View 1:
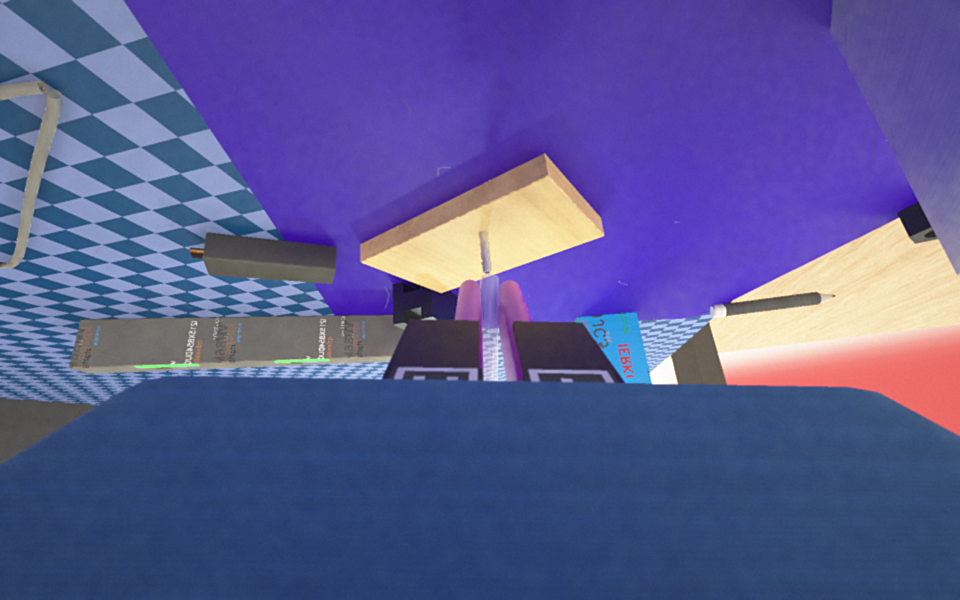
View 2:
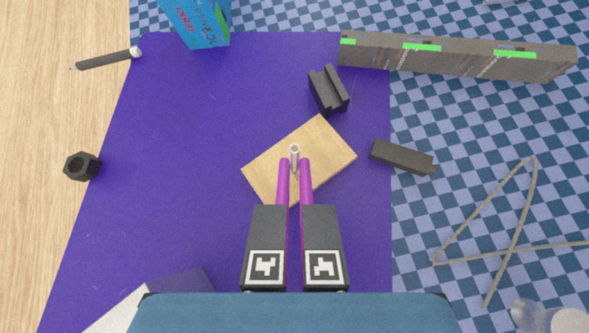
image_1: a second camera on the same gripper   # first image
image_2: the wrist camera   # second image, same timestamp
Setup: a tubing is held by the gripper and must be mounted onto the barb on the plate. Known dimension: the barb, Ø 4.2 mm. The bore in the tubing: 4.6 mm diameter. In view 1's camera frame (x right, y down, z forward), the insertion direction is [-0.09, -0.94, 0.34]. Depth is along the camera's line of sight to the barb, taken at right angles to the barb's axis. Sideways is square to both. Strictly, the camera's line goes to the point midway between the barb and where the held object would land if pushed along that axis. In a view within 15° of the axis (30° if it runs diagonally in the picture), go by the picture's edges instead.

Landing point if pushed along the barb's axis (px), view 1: (489, 273)
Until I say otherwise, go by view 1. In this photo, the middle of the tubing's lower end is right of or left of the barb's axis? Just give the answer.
Right
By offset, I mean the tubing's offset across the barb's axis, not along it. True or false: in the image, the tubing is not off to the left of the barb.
True
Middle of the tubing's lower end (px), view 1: (489, 277)
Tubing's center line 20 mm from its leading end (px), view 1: (488, 327)
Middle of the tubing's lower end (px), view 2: (294, 171)
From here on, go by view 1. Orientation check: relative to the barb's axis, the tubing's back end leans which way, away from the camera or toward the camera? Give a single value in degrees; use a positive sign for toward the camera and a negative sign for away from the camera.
-2
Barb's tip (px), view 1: (487, 272)
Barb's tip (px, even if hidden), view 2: (295, 173)
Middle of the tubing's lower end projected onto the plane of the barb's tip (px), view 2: (294, 172)
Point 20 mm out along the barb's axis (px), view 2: (292, 166)
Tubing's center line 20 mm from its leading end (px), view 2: (294, 163)
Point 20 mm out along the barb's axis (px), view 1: (492, 321)
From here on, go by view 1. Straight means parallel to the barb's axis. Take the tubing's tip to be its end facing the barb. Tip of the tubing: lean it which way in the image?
Left
